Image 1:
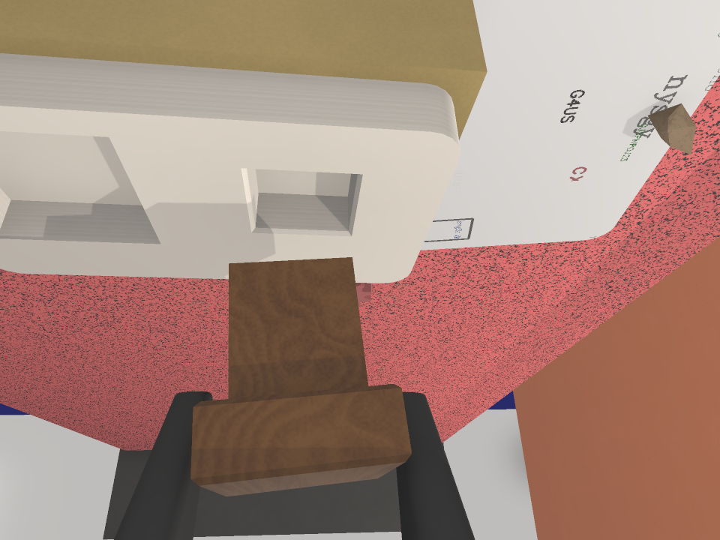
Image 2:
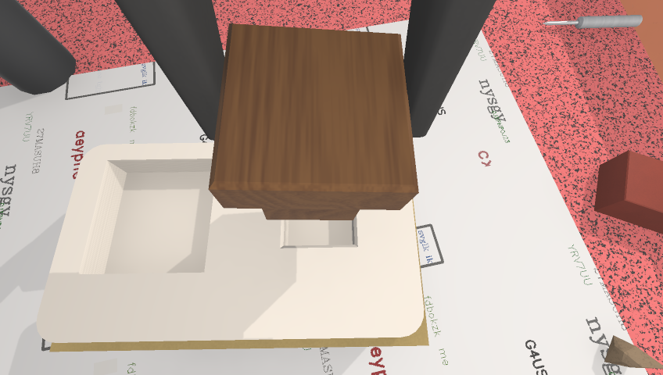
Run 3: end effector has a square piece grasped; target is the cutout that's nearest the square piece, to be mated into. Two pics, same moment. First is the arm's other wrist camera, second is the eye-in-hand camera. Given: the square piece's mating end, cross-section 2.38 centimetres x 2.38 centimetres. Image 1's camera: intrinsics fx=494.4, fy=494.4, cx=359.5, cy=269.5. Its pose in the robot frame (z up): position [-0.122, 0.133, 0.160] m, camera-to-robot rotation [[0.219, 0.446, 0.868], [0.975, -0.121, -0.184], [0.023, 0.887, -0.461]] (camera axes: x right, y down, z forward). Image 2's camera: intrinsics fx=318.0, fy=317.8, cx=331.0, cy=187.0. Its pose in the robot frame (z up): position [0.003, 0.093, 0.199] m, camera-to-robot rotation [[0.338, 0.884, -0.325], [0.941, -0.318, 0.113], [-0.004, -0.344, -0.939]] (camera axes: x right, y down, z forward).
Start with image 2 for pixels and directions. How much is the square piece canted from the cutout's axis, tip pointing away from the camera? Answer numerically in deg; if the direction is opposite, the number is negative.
1
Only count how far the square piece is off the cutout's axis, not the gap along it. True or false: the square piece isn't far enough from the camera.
False
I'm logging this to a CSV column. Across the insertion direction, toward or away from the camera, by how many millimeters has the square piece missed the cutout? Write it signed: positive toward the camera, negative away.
-2.8
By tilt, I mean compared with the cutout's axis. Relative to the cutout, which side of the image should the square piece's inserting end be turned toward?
Right
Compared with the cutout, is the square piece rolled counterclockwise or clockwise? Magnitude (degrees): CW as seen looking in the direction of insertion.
0°
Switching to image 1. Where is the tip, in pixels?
(292, 286)
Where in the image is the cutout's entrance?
(302, 206)
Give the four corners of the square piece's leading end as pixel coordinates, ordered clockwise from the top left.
(228, 263), (352, 257), (343, 304), (241, 311)
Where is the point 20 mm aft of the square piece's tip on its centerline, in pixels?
(298, 377)
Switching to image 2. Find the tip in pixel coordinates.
(310, 179)
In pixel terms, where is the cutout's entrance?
(318, 210)
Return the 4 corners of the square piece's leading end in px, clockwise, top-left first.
(270, 141), (350, 144), (353, 220), (266, 219)
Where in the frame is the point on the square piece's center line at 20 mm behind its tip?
(313, 148)
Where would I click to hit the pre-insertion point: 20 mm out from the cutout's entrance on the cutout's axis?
(316, 191)
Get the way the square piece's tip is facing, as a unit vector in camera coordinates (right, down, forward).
[-0.09, 0.34, 0.94]
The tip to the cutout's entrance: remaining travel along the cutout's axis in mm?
22.8 mm
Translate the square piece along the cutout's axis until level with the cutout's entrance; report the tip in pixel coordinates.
(314, 203)
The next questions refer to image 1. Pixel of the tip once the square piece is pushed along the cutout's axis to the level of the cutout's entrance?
(296, 199)
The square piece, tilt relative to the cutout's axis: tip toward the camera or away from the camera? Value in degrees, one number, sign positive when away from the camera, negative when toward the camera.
0
